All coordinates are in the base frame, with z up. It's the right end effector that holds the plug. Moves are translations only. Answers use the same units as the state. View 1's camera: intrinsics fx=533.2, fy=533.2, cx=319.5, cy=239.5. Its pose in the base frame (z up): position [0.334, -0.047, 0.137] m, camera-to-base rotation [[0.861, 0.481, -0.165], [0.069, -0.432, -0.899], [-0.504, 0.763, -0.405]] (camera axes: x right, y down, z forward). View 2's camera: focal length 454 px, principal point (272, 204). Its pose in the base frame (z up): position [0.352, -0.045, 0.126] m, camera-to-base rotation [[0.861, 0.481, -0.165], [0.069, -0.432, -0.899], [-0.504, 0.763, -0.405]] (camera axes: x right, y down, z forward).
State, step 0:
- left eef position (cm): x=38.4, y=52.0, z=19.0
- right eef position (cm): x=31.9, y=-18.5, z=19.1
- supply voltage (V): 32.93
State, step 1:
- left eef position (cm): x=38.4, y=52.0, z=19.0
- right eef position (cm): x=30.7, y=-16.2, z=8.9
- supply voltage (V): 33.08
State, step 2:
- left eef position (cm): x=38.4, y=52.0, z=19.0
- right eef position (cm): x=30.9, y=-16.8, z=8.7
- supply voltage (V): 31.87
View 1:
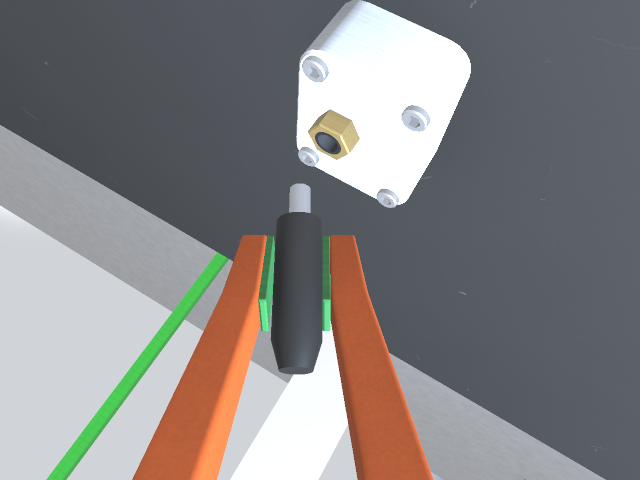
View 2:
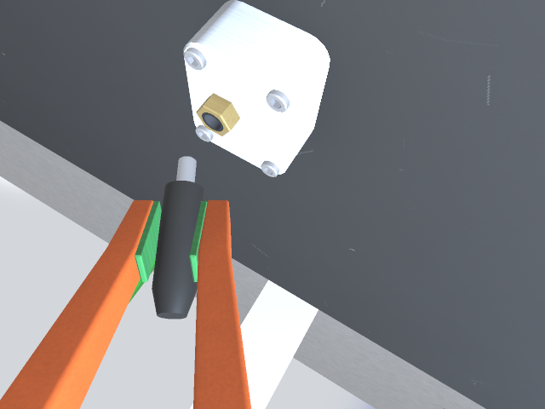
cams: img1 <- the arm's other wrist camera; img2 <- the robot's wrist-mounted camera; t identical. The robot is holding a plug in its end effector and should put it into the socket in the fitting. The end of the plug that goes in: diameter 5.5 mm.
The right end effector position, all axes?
x=30.9, y=-16.8, z=8.7

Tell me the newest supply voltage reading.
31.87 V

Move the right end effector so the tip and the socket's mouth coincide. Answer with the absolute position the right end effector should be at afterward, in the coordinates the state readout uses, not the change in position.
x=30.9, y=-16.5, z=7.3

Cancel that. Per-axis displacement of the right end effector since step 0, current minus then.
x=-1.0, y=1.7, z=-10.4
